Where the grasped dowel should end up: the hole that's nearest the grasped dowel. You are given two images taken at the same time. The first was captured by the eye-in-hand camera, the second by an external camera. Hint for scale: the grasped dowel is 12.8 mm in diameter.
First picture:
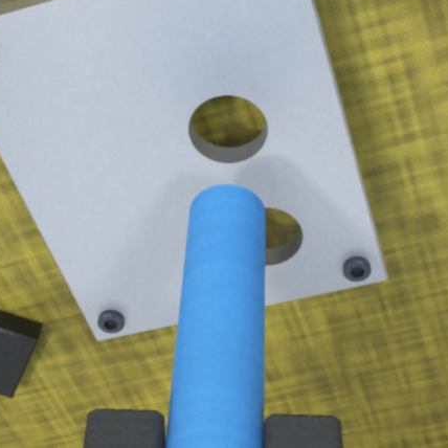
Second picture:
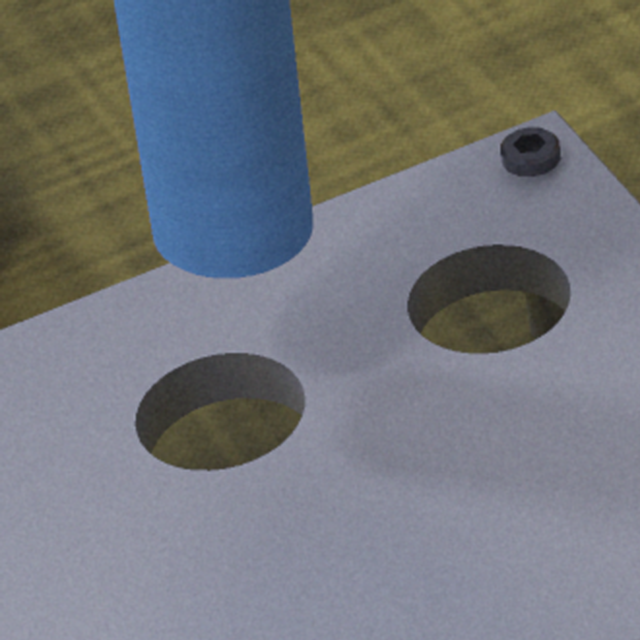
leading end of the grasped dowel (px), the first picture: [227, 213]
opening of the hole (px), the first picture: [228, 130]
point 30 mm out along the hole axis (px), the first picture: [223, 231]
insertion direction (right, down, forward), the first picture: [0.02, -0.56, 0.83]
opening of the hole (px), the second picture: [220, 410]
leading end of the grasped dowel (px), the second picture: [233, 226]
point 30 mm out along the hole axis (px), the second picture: [143, 129]
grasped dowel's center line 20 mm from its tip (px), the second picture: [205, 19]
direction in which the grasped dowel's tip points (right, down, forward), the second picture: [-0.04, 0.69, 0.73]
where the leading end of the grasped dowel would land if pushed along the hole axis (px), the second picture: [276, 396]
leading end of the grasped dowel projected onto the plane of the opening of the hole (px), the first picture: [229, 152]
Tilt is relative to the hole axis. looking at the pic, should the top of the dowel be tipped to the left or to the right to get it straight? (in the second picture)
left
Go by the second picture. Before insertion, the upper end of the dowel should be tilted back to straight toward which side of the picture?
Left
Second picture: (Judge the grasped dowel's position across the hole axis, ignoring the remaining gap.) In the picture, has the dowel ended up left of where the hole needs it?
No
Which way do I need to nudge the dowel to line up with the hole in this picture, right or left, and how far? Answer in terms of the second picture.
Left, 4.8 mm
